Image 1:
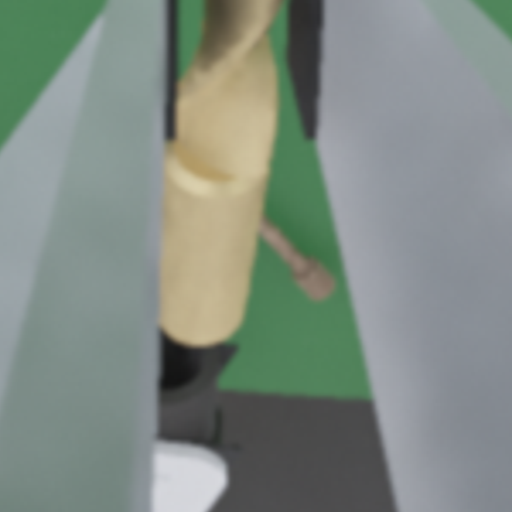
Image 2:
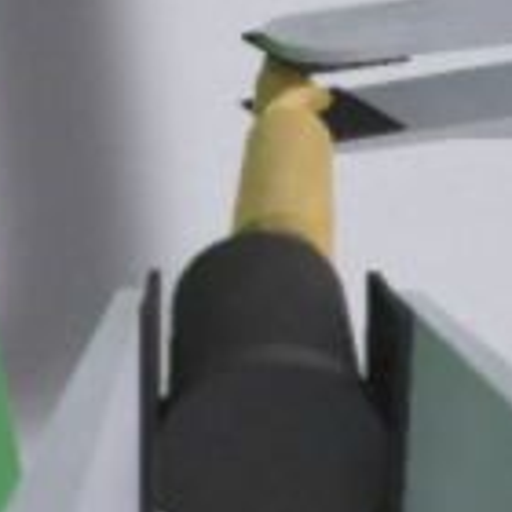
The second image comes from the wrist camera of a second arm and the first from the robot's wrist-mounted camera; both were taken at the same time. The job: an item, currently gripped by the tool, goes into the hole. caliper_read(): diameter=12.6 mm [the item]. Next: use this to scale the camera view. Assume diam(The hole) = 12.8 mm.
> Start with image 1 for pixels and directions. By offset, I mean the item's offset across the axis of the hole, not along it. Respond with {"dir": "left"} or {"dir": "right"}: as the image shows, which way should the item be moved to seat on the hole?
{"dir": "left"}
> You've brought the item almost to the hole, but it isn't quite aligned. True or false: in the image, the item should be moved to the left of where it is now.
True
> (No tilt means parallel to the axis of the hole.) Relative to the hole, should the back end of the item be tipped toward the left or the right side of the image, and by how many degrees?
Toward the left side, 2 degrees
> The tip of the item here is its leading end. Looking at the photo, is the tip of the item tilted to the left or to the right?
To the left.
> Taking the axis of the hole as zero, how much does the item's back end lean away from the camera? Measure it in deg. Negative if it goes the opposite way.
-5
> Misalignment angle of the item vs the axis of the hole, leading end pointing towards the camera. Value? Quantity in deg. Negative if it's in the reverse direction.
-5
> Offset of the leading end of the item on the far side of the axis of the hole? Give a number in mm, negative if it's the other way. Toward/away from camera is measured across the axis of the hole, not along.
-3.2
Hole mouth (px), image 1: (163, 356)
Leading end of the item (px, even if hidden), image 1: (198, 309)
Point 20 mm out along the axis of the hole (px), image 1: (164, 286)
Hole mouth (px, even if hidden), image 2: (258, 310)
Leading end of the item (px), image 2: (279, 266)
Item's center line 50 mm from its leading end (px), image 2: (290, 124)
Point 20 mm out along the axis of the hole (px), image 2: (252, 224)
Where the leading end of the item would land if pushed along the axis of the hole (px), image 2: (289, 352)
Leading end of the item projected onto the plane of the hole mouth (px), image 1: (195, 374)
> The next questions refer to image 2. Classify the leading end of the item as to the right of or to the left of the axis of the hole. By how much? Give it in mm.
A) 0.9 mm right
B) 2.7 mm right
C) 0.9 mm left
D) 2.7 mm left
B
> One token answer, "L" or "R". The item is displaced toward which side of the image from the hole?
R
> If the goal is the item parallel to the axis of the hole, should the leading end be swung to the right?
Yes
